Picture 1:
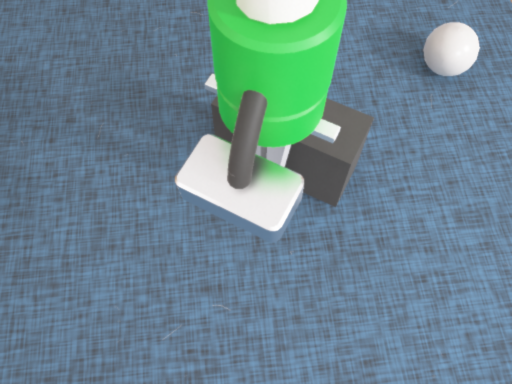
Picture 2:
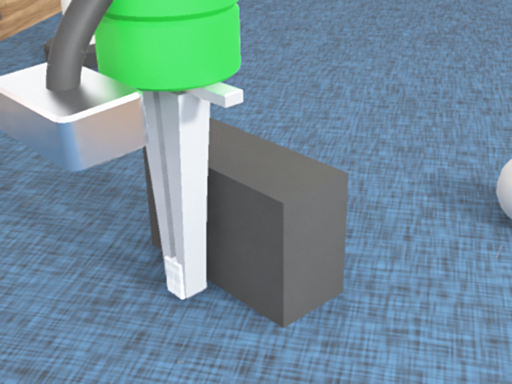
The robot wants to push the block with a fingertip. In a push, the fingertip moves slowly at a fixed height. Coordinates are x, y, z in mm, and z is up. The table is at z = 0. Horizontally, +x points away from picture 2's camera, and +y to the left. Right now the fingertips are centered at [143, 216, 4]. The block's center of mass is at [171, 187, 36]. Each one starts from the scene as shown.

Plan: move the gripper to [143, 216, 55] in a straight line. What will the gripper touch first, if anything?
Nothing

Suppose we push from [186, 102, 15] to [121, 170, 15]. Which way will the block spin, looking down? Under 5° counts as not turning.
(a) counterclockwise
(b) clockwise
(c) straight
b

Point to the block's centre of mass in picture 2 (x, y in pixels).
[240, 212]

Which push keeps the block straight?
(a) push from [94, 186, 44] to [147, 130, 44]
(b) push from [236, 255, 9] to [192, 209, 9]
(b)

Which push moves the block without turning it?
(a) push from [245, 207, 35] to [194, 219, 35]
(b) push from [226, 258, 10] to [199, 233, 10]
(b)

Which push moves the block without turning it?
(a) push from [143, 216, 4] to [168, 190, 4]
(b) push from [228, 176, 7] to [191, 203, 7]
(a)
